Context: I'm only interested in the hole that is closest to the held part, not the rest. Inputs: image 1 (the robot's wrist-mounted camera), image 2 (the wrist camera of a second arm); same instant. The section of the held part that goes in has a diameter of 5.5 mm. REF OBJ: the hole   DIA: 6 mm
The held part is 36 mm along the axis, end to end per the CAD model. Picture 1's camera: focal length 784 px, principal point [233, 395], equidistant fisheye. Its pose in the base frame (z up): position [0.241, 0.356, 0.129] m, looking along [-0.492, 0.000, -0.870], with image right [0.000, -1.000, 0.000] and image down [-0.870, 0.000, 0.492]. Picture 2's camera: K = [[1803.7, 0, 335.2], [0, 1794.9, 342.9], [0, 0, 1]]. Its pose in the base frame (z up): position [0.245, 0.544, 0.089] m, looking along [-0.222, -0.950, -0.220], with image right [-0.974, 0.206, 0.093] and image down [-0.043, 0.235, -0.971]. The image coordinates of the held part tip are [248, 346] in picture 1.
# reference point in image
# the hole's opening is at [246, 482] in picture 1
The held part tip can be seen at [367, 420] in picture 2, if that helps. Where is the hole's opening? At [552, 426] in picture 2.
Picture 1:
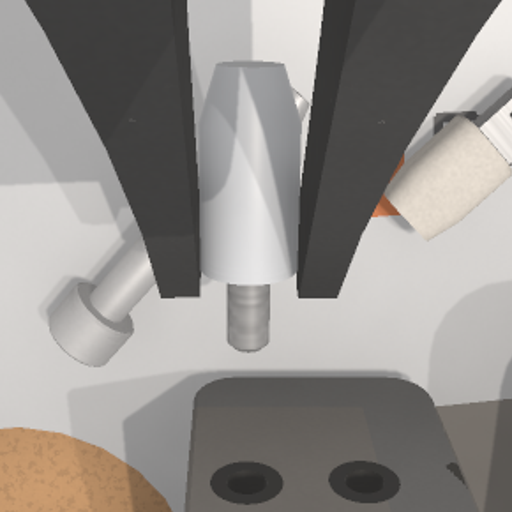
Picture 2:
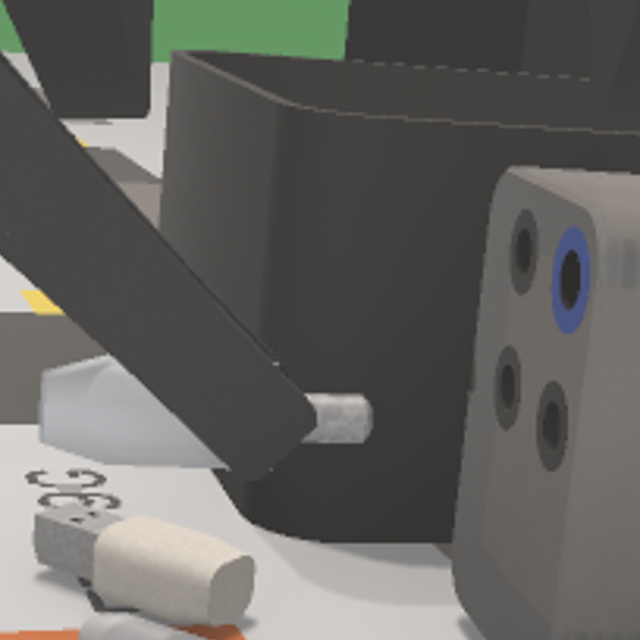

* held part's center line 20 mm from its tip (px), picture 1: [249, 198]
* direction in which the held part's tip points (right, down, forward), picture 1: [0.00, 0.87, 0.50]
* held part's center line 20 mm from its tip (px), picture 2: [192, 412]
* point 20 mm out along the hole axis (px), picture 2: [384, 420]
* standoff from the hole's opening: 21.9 mm
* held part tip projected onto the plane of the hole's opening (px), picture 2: [552, 426]
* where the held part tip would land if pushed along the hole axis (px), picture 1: [246, 482]
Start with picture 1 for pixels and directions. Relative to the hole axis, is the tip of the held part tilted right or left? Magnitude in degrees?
0.0°
